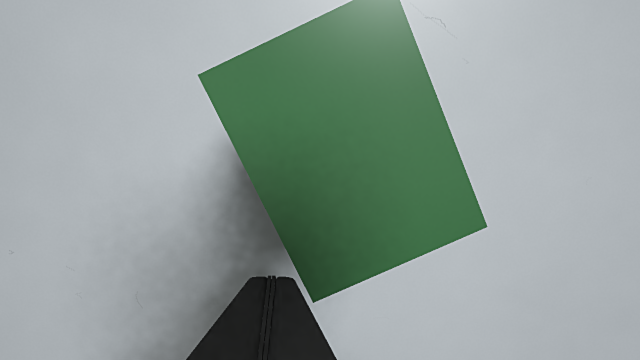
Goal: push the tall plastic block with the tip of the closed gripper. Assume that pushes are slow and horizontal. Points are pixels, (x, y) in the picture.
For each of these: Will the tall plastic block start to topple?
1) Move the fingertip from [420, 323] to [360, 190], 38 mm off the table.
No
